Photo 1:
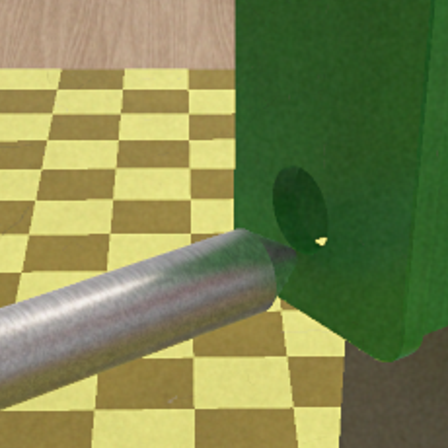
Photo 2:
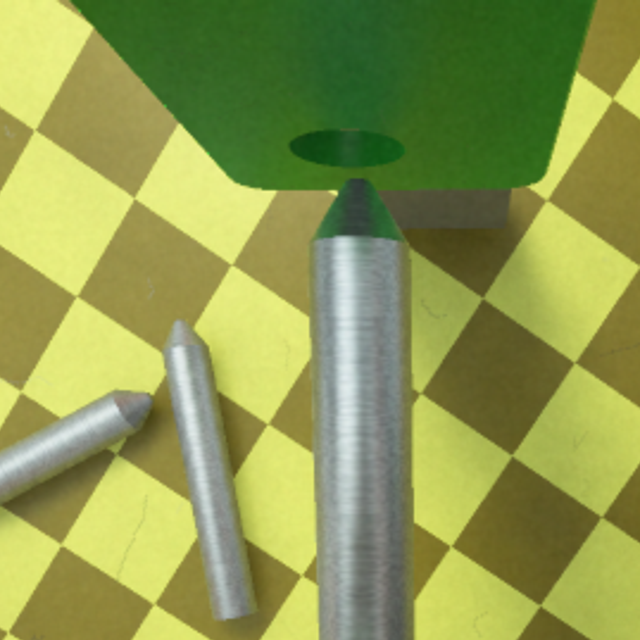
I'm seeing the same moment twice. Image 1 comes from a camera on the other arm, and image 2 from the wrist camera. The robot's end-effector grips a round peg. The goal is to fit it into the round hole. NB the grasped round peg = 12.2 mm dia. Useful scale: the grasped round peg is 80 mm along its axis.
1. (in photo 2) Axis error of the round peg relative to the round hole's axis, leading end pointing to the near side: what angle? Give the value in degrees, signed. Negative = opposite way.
1
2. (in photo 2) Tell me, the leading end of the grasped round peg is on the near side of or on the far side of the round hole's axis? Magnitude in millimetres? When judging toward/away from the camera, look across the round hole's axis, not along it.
6 mm to the far side
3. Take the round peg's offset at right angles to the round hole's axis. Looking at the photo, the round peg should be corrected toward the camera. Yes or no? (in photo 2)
Yes
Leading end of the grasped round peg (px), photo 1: x=291, y=256
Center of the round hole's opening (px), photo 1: x=299, y=210
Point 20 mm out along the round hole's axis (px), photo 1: x=183, y=247
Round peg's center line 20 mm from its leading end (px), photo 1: x=175, y=297
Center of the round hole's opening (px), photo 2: x=347, y=149
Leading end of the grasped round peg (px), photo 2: x=358, y=181
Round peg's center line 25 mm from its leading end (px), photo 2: x=362, y=398
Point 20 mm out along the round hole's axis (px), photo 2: x=352, y=336
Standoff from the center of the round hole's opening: 2 mm
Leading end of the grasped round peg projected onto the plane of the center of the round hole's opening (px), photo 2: x=357, y=168
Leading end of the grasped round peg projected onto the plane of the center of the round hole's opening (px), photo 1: x=299, y=253
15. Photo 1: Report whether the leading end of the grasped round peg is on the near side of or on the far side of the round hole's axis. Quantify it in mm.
3 mm to the far side
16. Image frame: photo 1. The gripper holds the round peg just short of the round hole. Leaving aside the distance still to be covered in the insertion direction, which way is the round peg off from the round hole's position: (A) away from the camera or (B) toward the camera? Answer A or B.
A
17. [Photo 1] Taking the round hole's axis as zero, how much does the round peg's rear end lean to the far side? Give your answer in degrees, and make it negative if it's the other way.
1
